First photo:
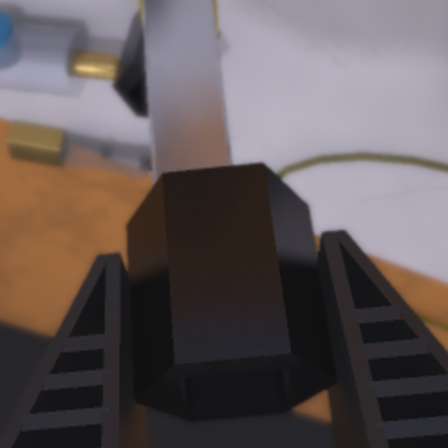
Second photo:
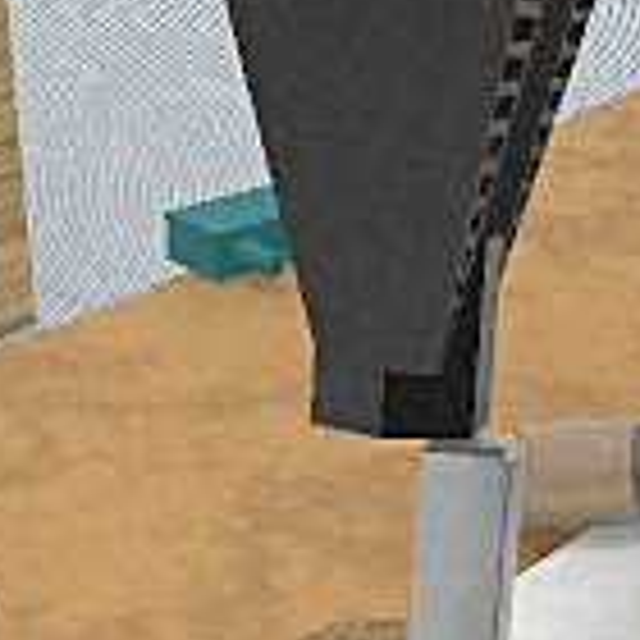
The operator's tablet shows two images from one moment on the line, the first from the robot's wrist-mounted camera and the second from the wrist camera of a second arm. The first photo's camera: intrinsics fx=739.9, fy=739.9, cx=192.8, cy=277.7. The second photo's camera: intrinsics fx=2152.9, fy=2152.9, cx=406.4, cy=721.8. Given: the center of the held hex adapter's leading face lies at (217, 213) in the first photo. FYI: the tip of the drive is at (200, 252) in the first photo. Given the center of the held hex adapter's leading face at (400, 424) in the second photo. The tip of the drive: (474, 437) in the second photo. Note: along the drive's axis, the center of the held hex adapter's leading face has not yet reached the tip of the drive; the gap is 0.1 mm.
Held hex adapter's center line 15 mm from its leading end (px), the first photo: (227, 309)
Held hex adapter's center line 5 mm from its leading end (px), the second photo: (403, 388)
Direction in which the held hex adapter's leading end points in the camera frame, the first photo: [-0.07, -0.88, 0.47]
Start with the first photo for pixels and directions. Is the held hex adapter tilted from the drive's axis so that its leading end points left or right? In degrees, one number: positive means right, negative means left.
0
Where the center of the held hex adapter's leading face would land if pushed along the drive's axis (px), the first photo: (216, 212)
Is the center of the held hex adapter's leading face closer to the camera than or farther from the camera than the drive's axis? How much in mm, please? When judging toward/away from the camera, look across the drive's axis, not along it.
10.9 mm closer
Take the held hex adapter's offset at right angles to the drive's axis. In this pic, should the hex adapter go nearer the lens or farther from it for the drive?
Farther
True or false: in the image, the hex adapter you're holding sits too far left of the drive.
False
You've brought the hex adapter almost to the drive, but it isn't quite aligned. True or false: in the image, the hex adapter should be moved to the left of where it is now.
True
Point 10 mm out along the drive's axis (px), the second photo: (479, 363)
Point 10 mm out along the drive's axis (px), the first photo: (205, 311)
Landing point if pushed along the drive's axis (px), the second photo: (400, 425)
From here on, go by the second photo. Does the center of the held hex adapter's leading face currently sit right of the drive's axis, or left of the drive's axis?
Left
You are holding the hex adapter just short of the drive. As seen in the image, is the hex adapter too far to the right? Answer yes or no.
No
